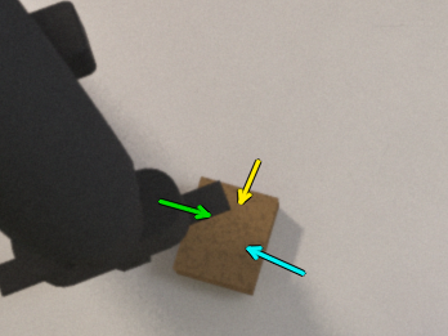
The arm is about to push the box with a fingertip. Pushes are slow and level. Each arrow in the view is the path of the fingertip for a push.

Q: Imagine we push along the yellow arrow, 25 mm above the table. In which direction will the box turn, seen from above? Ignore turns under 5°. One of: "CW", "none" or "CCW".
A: none

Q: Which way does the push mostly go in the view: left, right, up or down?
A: down

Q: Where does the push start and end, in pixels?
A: From (258, 161) to (240, 202)
